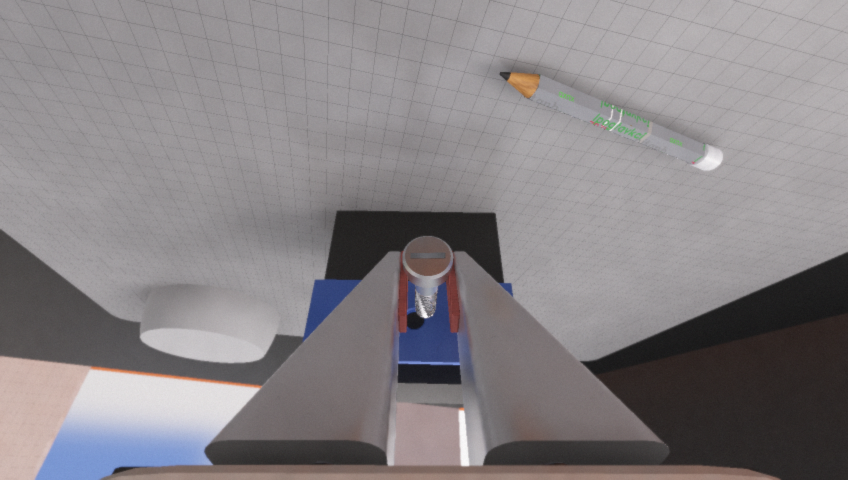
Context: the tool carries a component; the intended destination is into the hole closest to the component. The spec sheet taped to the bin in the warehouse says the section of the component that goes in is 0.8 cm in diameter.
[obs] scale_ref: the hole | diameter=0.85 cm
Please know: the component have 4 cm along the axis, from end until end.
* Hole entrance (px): (414, 318)
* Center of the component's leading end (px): (425, 308)
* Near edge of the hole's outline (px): (413, 328)
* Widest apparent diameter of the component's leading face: 20 px
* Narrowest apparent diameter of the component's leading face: 18 px
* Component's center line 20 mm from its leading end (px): (426, 285)
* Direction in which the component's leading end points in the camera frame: [0.00, 0.55, 0.83]
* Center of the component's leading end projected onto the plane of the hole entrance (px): (424, 318)

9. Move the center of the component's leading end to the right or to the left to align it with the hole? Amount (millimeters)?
4 mm left

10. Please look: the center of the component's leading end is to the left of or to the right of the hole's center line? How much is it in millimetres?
4 mm right
